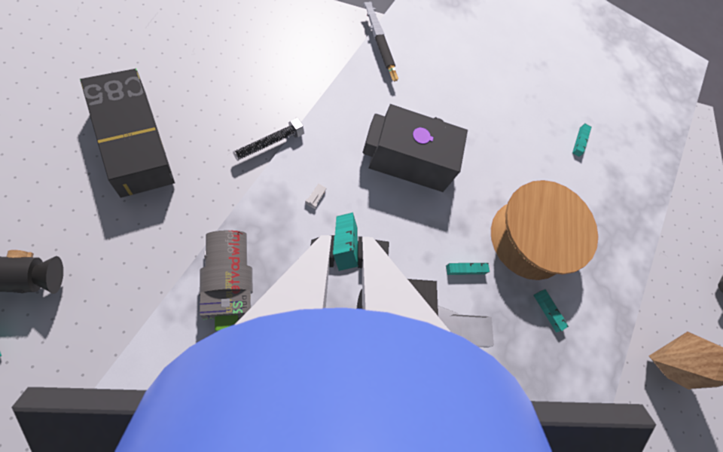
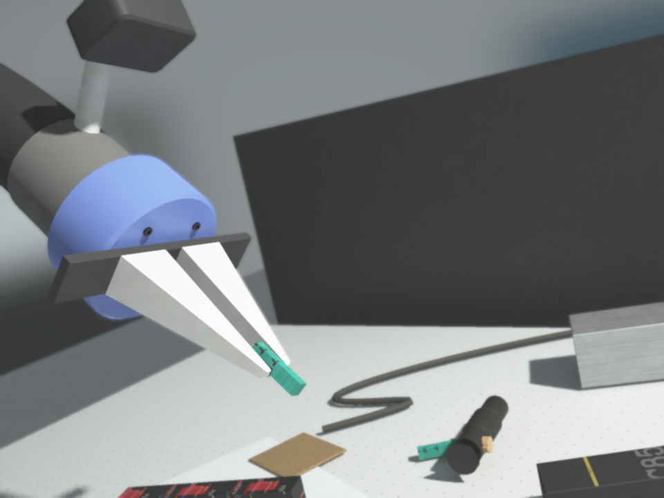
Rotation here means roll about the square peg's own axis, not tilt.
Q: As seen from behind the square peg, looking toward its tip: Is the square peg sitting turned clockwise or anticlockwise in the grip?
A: anticlockwise
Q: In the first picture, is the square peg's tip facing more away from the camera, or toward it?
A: away
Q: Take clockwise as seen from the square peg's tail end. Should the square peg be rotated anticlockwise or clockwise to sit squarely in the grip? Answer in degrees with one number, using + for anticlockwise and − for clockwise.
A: -17
